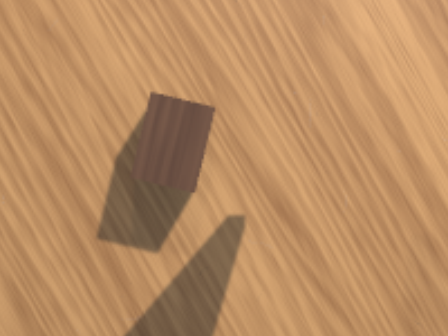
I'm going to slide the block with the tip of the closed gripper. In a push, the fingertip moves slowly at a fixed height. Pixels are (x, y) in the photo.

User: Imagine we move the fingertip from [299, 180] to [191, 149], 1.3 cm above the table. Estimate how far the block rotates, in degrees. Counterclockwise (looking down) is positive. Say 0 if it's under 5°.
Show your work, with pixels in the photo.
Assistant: In the photo, it goes mostly left.
The center of mass is at [173, 143].
The push's line passes through the center of mass.
Pushing left, through the center of mass, slides it with almost no turn.
Answer: 0
